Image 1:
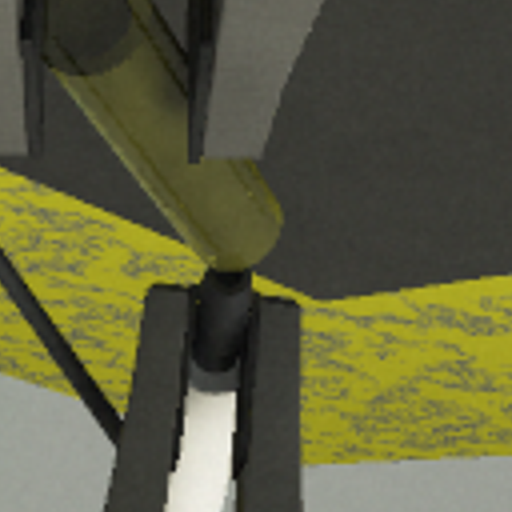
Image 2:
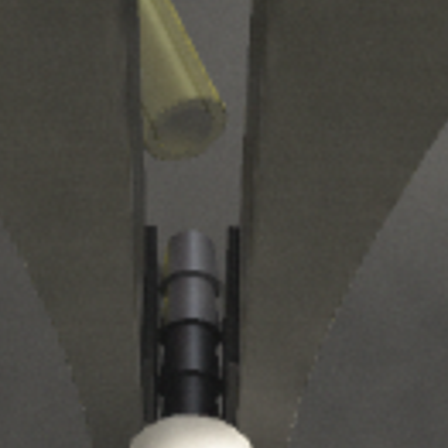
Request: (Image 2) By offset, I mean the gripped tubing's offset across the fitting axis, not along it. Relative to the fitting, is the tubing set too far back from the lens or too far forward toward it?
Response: Too far forward toward the lens, 1.4 mm.
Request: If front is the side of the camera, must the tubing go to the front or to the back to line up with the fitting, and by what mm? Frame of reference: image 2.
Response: To the back, 1.4 mm.
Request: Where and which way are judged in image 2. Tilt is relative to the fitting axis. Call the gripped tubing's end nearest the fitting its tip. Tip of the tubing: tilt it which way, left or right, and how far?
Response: 19° to the left
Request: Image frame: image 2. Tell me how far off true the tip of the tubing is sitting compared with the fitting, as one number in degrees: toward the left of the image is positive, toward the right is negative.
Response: -19°
